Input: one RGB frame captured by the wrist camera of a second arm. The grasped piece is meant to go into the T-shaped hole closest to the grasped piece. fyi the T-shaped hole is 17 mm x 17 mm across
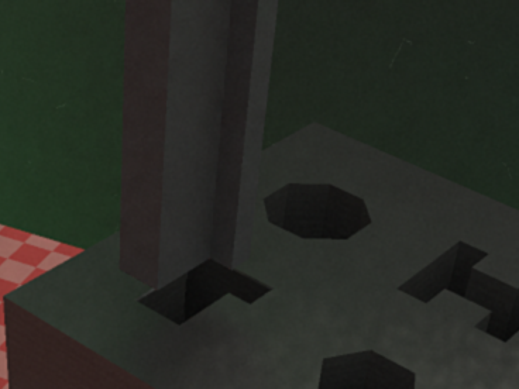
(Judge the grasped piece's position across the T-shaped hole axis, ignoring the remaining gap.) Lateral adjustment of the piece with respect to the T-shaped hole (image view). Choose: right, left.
Right
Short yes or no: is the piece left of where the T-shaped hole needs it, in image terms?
Yes
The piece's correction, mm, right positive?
3 mm
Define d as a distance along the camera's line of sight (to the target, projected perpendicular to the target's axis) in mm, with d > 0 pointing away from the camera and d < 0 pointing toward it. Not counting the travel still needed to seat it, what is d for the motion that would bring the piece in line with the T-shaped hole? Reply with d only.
4
